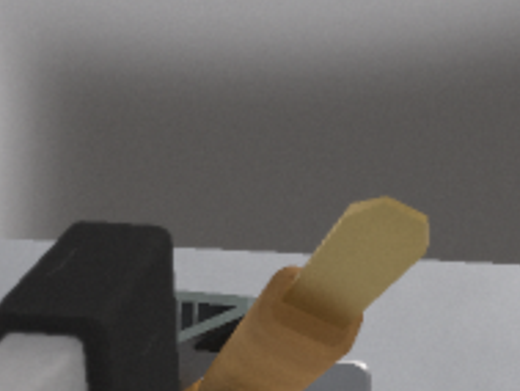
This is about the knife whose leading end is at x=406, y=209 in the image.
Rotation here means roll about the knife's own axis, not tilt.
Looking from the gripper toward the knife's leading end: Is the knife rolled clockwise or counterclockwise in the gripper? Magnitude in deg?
23° counterclockwise

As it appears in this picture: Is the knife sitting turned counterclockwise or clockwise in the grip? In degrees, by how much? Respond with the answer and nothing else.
23° clockwise

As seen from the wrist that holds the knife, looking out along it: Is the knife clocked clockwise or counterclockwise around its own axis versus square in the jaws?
counterclockwise

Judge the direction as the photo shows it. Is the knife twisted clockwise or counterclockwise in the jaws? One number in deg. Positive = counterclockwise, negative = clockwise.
-23
